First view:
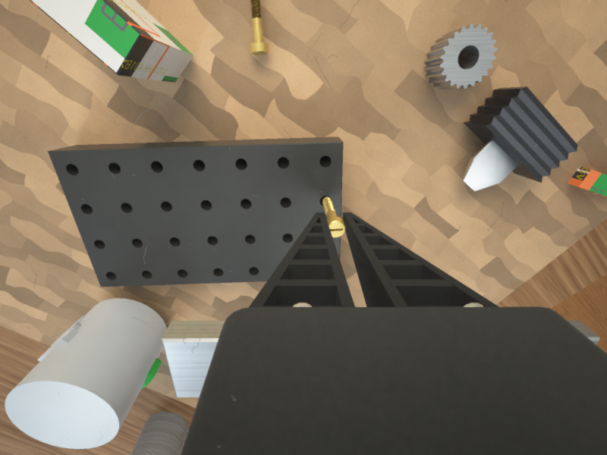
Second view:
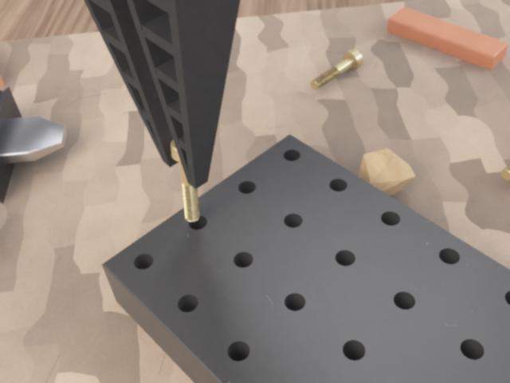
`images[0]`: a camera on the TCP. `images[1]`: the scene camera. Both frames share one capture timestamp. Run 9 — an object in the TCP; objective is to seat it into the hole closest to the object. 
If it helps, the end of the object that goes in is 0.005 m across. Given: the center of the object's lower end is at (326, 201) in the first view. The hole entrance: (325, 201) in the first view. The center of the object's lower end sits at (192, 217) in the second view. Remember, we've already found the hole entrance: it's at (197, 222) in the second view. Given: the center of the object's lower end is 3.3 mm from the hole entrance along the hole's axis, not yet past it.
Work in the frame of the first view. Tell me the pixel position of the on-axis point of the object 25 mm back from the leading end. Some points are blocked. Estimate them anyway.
(334, 224)

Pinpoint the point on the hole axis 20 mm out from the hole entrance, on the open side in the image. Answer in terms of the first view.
(328, 214)

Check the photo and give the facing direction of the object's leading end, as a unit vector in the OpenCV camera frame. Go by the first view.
[-0.07, -0.53, 0.84]

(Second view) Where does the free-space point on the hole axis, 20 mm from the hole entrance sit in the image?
(189, 180)

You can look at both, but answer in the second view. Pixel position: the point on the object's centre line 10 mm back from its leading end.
(190, 193)

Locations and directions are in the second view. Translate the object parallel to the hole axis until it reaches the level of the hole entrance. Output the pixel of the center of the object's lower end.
(193, 223)

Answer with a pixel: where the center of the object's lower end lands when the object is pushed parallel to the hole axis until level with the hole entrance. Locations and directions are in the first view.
(326, 199)

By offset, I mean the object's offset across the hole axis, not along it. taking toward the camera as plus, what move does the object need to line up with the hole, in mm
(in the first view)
-1.1 mm

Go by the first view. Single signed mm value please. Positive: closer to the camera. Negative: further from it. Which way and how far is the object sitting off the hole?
1.1

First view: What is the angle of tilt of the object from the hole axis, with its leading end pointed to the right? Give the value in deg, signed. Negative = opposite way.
-1

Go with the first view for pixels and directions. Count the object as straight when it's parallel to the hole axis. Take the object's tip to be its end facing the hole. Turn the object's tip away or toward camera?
away

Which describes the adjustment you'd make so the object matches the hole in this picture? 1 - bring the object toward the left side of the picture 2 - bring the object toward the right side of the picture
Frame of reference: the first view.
1

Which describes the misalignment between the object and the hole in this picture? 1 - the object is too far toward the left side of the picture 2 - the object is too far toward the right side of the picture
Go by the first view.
2
